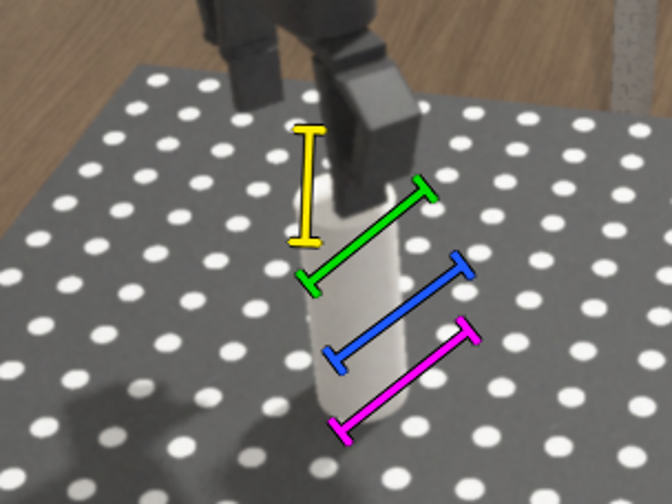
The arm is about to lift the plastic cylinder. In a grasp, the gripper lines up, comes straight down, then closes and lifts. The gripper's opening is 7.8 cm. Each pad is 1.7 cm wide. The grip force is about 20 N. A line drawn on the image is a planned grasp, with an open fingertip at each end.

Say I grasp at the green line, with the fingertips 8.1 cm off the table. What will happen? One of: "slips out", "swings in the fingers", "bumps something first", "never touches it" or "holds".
holds
